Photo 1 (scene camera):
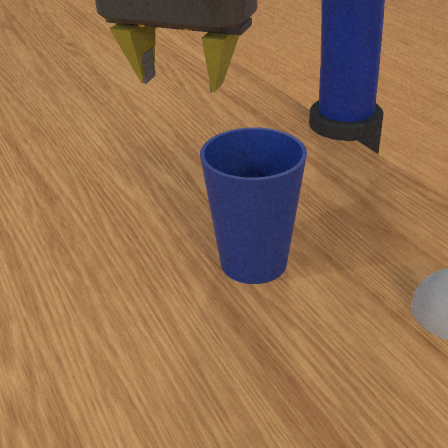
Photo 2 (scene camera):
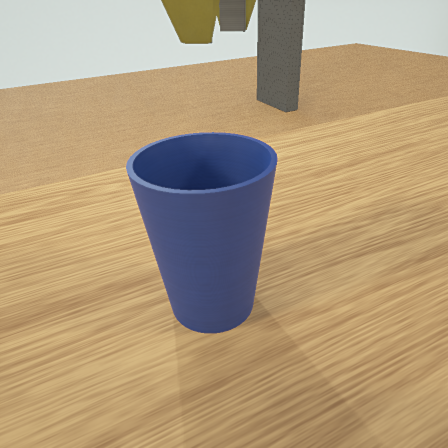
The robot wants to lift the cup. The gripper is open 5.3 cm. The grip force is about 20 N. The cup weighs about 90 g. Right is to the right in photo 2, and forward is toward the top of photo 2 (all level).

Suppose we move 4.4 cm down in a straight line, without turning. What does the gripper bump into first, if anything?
Nothing
